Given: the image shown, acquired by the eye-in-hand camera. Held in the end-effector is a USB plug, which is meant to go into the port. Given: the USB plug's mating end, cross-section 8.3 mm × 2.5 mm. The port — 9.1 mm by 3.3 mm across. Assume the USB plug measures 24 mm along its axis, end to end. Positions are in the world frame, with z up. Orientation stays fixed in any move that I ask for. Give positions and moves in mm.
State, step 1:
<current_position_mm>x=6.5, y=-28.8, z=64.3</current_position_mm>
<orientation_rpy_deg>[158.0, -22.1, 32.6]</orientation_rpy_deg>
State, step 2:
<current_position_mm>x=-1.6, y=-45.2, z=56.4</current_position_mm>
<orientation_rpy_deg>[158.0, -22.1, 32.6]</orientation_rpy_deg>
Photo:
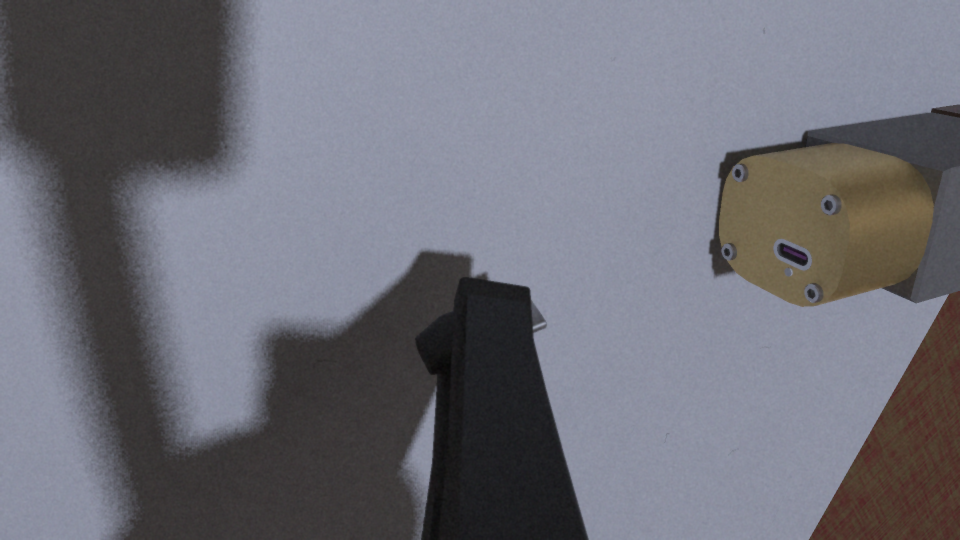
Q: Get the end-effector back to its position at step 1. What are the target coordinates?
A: x=6.5, y=-28.8, z=64.3
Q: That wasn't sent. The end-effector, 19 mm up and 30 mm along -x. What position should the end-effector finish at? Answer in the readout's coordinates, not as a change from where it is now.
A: x=-31.6, y=-45.2, z=75.4
